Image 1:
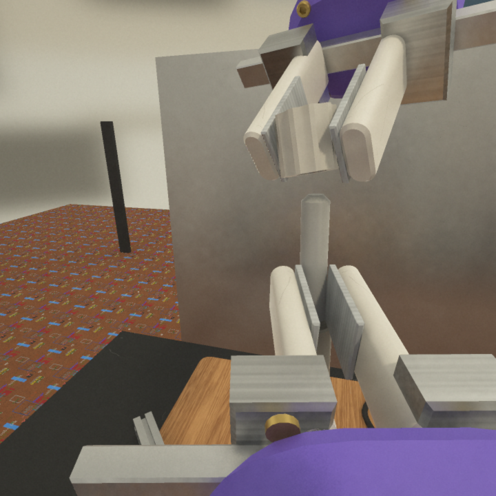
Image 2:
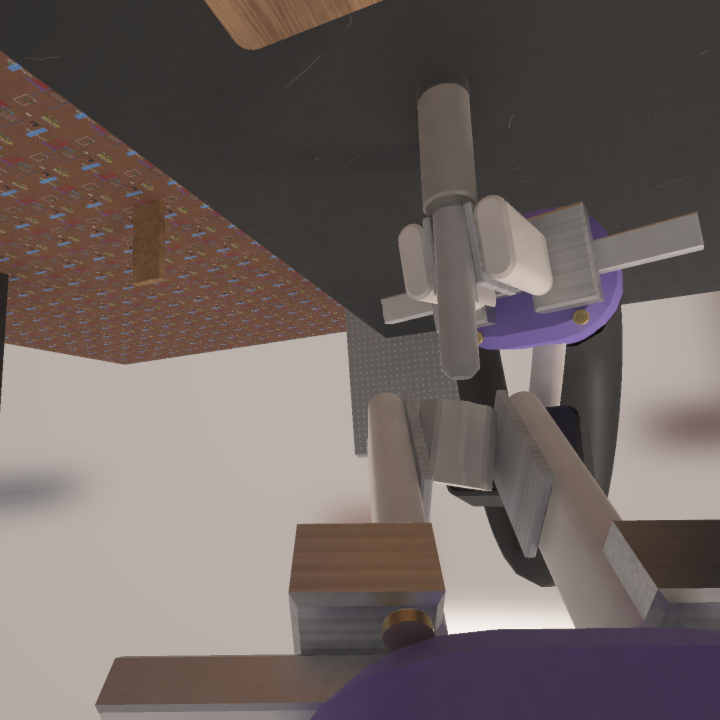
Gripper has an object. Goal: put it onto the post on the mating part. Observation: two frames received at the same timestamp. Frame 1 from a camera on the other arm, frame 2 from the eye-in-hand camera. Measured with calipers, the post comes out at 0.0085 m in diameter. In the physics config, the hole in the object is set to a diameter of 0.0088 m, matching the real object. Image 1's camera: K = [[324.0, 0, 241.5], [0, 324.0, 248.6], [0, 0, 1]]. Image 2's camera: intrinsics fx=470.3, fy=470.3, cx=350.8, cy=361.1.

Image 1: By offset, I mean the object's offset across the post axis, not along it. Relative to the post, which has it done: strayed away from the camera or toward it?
toward

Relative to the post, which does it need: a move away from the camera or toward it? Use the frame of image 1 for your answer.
away

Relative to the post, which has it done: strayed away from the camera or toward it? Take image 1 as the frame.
toward

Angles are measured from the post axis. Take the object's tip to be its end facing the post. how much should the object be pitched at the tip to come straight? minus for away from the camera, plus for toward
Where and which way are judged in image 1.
-5°

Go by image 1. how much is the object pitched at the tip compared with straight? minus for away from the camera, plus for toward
+5°

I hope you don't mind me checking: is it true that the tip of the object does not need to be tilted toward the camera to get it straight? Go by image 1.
Yes

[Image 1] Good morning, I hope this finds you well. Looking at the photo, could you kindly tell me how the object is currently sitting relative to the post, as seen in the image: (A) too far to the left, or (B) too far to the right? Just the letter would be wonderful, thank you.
A

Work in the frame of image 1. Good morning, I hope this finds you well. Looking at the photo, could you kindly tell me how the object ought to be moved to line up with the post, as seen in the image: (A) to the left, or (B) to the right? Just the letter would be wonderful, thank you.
B

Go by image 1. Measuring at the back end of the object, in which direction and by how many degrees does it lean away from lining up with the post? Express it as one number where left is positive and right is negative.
+8°
